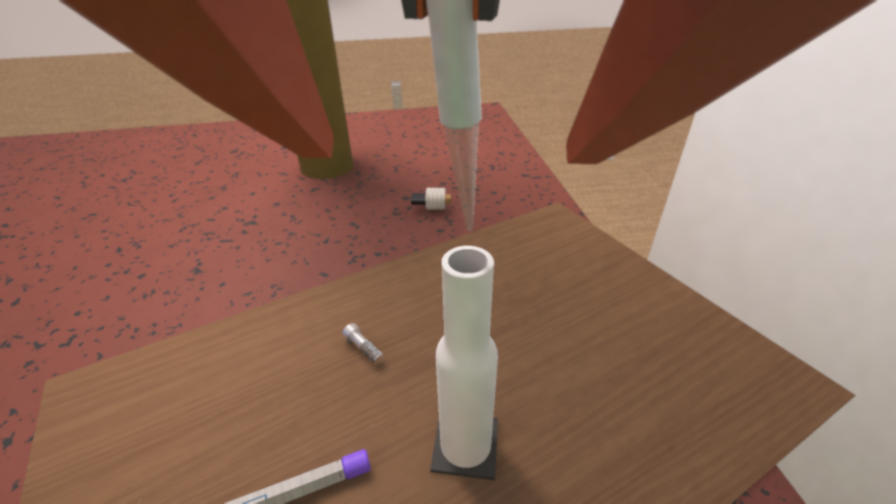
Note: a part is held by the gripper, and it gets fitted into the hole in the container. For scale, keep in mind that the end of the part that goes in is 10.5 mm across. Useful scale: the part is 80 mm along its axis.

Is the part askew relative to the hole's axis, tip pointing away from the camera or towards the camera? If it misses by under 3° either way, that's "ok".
ok

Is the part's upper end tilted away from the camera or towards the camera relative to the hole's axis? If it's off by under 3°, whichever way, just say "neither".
neither

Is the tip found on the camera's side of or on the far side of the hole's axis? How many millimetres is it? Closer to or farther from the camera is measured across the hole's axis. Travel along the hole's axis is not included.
4 mm to the far side

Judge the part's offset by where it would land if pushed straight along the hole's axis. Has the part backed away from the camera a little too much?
Yes

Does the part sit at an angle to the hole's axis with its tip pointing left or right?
right

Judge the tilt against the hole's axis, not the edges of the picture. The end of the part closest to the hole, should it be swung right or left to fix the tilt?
It should be swung left.
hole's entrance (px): x=467, y=260
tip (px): x=469, y=228
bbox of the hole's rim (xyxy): [447, 248, 487, 273]
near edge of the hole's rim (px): x=467, y=273
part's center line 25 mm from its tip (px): x=464, y=163
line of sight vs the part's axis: 55°
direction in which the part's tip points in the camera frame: [0.10, 0.79, 0.61]
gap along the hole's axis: 11 mm
